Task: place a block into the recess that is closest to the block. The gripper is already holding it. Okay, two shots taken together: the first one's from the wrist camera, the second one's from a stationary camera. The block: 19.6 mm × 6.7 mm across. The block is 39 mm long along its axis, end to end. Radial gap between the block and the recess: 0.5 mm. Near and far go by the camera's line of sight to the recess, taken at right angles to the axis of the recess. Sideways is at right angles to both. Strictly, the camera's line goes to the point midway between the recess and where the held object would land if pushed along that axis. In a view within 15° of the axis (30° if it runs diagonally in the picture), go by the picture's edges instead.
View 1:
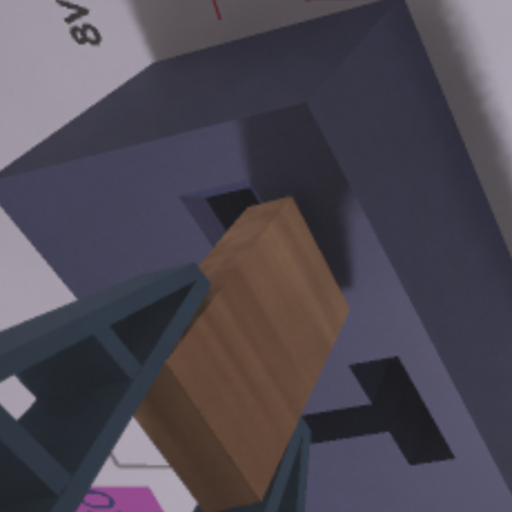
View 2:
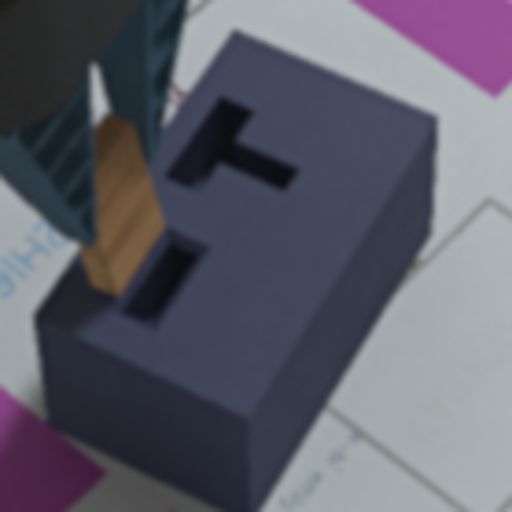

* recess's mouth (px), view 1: (257, 257)
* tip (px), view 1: (300, 260)
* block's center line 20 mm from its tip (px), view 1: (252, 337)
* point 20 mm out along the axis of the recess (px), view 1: (194, 343)
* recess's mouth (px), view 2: (160, 278)
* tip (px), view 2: (129, 255)
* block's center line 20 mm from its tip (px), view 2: (111, 204)
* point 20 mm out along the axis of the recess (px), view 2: (156, 227)
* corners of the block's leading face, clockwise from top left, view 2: (139, 214), (165, 225), (119, 296), (92, 285)
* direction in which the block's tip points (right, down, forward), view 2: [0.15, 0.63, 0.77]
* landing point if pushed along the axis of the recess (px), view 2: (129, 261)
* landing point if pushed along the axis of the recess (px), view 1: (307, 250)
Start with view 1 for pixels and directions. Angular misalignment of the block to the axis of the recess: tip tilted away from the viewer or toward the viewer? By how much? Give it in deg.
8° away
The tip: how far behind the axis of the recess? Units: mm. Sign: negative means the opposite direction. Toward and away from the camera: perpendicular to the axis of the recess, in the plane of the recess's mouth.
-6.1
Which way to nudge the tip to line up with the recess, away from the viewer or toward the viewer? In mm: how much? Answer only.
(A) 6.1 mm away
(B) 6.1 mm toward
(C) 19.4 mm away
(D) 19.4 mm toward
A
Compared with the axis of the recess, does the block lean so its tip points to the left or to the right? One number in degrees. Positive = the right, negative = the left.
0
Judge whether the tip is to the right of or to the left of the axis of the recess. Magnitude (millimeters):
5.3 mm right
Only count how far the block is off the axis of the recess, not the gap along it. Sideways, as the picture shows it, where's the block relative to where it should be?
Too far right
